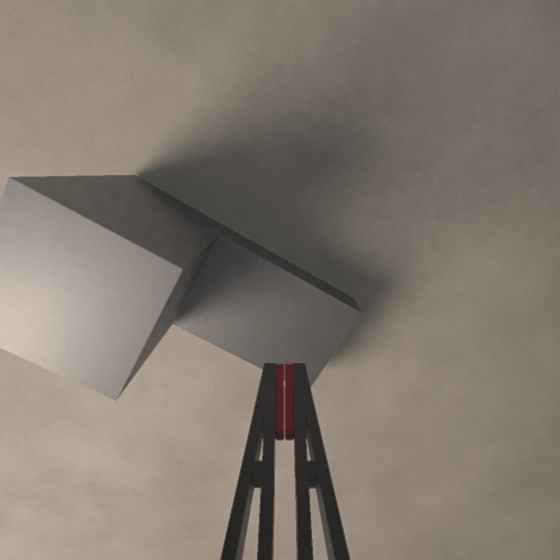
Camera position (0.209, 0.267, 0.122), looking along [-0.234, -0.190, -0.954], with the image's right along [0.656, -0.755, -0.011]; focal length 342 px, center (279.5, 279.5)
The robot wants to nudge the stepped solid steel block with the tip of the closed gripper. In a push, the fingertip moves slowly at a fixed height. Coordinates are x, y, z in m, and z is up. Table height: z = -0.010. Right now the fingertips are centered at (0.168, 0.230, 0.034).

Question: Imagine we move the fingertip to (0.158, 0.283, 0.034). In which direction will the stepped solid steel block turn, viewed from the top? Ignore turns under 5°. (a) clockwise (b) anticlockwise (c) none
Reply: c

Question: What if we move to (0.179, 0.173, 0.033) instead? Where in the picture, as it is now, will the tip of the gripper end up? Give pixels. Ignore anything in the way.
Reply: (442, 447)
